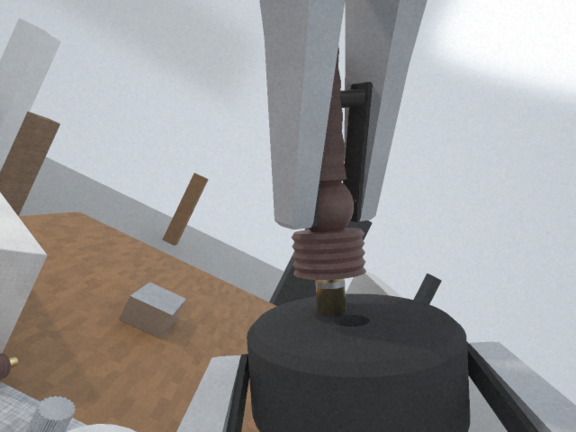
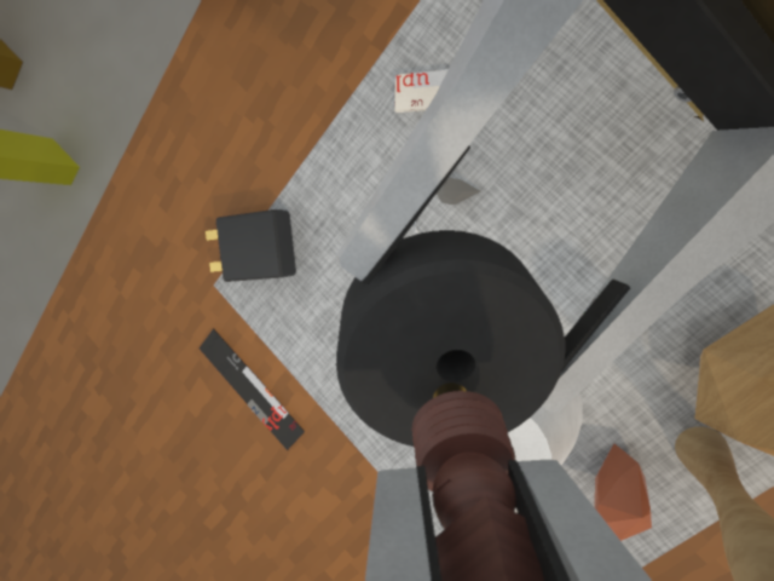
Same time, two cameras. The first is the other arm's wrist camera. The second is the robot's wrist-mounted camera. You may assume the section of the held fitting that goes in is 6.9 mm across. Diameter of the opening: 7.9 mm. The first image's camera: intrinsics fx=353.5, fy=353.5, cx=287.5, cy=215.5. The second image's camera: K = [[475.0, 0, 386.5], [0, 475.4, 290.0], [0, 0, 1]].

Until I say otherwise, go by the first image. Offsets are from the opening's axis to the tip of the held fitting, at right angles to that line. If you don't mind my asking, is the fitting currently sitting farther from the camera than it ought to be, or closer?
farther

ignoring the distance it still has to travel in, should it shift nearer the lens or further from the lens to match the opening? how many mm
nearer the lens, 5 mm

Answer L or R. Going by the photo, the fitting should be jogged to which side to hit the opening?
R
